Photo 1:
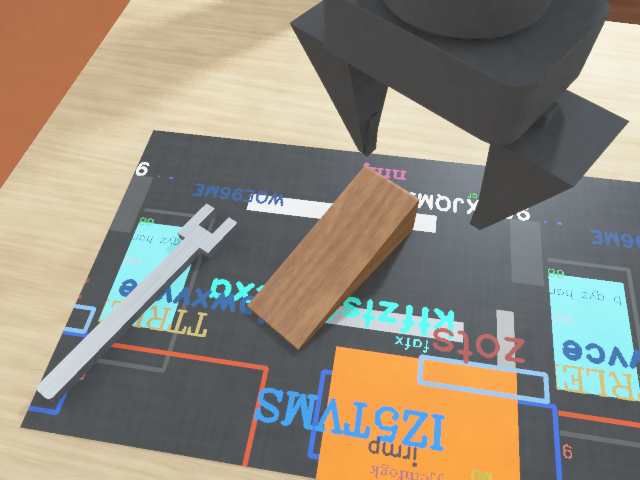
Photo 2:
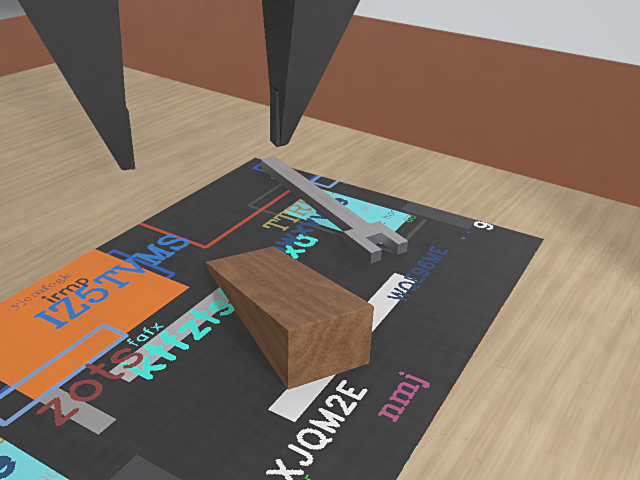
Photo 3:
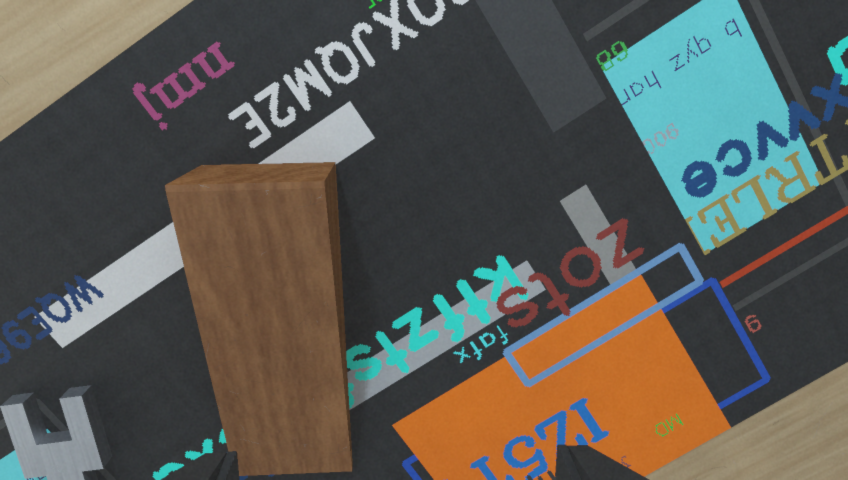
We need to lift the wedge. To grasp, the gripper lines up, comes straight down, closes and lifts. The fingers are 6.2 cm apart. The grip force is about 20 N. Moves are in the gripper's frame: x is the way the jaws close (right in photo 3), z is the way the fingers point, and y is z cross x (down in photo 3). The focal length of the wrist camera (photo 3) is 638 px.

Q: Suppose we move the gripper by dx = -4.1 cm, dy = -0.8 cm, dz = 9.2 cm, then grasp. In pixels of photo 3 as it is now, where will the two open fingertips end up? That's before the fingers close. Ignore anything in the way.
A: (175, 273) and (366, 271)

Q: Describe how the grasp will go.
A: It's held firmly, and lifts cleanly.
